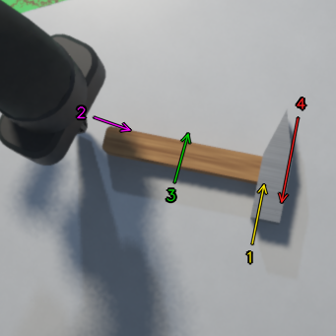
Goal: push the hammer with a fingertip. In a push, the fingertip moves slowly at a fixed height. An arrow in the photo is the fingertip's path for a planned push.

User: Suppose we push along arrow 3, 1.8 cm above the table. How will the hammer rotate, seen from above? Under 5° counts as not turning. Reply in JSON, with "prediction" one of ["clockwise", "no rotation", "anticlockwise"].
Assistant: {"prediction": "clockwise"}

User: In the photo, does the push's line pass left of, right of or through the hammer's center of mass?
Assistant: Left of it

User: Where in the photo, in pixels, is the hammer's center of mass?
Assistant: (265, 174)

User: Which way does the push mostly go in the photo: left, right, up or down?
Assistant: up

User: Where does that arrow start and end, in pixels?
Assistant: From (174, 182) to (188, 134)
